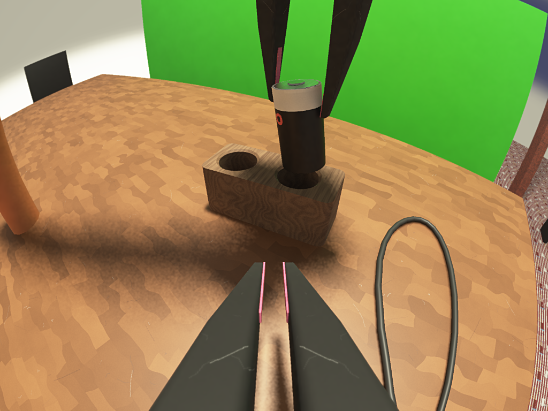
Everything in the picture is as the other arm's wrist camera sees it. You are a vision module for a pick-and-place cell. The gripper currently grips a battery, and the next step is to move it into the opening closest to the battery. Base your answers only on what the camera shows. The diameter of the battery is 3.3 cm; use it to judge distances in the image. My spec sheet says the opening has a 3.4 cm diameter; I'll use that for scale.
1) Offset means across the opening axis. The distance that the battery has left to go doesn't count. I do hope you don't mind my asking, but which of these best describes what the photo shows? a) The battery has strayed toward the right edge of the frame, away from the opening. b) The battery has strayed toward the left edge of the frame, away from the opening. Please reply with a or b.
a
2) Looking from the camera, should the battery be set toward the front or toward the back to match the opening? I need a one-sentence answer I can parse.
It should be set toward the back.
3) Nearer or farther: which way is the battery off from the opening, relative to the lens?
Nearer
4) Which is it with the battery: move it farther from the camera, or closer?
Move it farther from the camera, 3 mm.
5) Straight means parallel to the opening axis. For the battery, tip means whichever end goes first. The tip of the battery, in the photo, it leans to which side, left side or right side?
right
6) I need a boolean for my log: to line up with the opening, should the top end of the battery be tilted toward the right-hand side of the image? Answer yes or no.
yes
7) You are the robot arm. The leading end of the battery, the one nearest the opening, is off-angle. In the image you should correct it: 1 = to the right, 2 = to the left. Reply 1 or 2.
2
